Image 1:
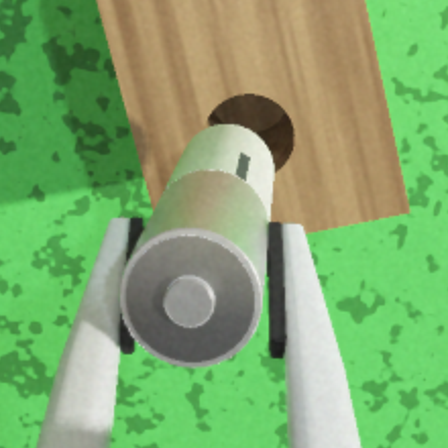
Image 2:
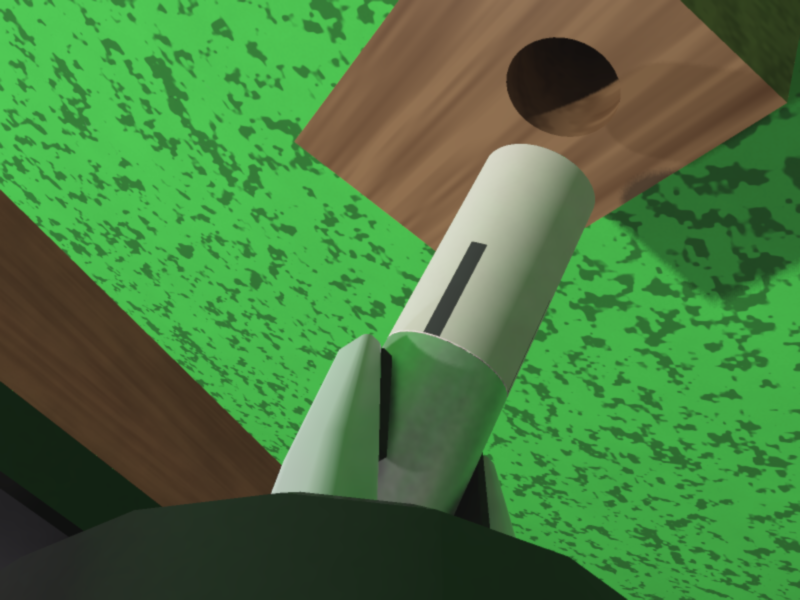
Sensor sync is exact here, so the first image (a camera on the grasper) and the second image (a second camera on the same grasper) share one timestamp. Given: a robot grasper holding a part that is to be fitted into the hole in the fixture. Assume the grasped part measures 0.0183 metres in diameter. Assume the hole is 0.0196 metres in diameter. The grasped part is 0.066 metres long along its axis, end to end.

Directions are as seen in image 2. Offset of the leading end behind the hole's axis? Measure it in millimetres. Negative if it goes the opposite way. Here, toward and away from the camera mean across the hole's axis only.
2.9
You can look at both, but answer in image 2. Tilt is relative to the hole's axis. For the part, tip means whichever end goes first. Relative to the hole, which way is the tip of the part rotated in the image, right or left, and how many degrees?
Right, 2 degrees
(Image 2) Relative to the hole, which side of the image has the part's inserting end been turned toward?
Right
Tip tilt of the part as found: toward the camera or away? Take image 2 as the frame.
As found, the tip is tilted 8° toward the camera.
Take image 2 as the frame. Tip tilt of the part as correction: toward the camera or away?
As correction, the tip should be tilted 8° away from the camera.
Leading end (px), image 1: (226, 169)
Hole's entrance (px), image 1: (249, 137)
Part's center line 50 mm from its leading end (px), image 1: (201, 258)
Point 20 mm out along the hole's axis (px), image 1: (248, 173)
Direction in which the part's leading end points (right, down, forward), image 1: [0.10, -0.07, 0.99]
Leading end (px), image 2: (539, 185)
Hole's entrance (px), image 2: (561, 89)
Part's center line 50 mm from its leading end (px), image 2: (398, 464)
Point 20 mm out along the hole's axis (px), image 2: (526, 165)
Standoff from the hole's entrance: 20.0 mm
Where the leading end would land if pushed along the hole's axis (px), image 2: (572, 109)
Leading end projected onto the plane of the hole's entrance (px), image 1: (229, 134)
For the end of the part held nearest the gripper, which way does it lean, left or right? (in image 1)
left
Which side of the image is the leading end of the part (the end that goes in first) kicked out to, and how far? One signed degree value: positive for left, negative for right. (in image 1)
-3°
